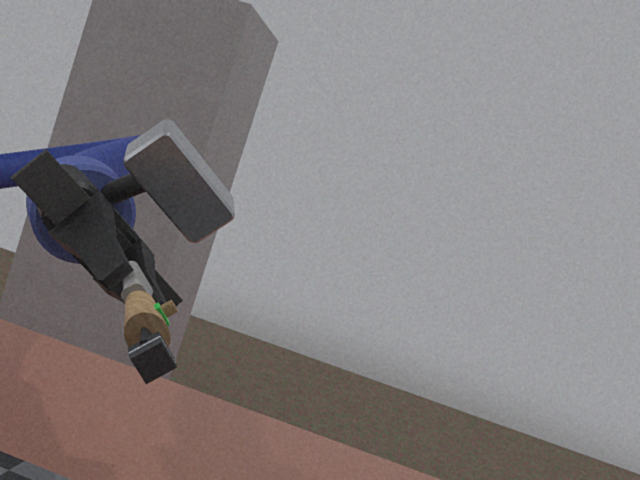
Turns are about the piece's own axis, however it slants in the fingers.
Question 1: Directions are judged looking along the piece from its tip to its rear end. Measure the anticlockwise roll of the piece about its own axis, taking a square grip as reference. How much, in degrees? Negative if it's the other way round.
-11.0
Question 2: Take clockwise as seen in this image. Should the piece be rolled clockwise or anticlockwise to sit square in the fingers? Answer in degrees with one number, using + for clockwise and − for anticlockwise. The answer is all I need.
-11.0
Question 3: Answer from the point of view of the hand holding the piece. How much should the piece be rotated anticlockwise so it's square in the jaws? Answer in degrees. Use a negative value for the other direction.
-11.0
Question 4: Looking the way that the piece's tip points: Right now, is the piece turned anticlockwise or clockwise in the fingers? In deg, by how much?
11.0° anticlockwise
